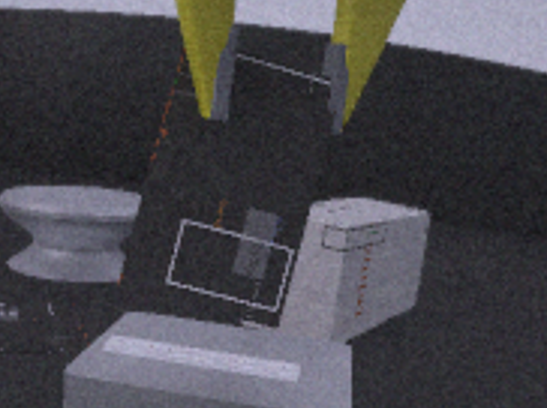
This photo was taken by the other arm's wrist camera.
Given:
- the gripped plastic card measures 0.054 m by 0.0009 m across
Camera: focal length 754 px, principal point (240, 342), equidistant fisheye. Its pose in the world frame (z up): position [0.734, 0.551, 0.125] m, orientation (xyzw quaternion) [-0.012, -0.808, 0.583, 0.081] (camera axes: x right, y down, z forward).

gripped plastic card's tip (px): (198, 308)
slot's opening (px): (202, 353)
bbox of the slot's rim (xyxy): [121, 340, 285, 367]
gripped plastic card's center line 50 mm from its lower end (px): (238, 159)
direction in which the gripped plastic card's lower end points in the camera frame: [-0.26, 0.96, 0.09]
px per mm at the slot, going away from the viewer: 1.0
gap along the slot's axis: 13.0 mm
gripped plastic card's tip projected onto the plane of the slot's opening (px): (194, 346)
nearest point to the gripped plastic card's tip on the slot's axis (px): (206, 315)
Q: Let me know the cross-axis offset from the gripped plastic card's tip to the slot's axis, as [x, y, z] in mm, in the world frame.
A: [-2.1, 6.9, 0.0]
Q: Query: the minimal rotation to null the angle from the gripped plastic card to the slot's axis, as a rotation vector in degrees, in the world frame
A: [-11, 10, 0]
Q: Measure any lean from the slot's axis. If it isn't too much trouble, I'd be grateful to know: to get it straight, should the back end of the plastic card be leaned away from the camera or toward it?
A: Toward
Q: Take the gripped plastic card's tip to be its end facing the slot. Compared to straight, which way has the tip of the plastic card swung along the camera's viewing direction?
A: Toward the camera
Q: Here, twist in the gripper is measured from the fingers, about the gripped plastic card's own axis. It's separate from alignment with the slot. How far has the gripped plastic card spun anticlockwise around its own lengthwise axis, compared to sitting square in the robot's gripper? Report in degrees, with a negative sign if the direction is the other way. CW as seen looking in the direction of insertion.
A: -13
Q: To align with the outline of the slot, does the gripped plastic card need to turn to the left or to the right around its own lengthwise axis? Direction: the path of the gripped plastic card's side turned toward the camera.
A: left
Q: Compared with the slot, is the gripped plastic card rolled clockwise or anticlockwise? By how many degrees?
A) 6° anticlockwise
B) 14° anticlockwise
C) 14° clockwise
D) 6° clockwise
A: B
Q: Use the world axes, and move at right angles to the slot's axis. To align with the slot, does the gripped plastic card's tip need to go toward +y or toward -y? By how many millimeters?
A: Unclear from this view: somewhere between 0.0 mm and 13.0 mm +y. A closer look or another angle would help.
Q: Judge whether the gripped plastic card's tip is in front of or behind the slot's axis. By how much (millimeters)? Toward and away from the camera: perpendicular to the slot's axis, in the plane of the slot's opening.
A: Can't tell exactly from this view: somewhere between 4.0 mm in front and 9.0 mm behind. A closer look or another angle would help.
